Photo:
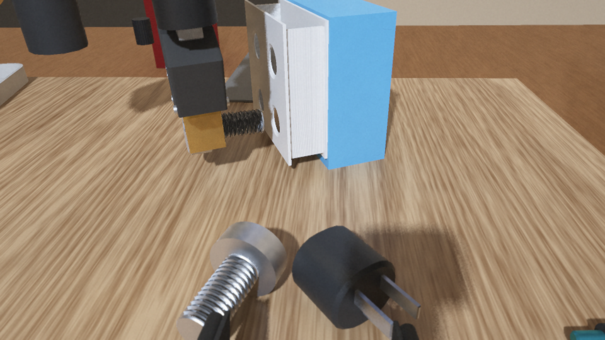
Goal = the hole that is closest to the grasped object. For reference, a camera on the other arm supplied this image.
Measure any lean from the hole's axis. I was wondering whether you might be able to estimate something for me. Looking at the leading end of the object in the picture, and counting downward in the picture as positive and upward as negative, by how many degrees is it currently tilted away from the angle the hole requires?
+2°

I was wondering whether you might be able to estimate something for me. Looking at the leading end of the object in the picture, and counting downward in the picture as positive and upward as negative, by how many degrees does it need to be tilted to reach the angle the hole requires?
-2°

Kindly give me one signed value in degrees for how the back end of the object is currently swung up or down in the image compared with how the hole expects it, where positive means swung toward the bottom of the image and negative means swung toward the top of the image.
-2°

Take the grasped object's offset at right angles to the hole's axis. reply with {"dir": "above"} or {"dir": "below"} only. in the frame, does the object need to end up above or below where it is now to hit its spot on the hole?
{"dir": "below"}

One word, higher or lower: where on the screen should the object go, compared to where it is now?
lower

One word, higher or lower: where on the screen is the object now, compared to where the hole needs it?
higher
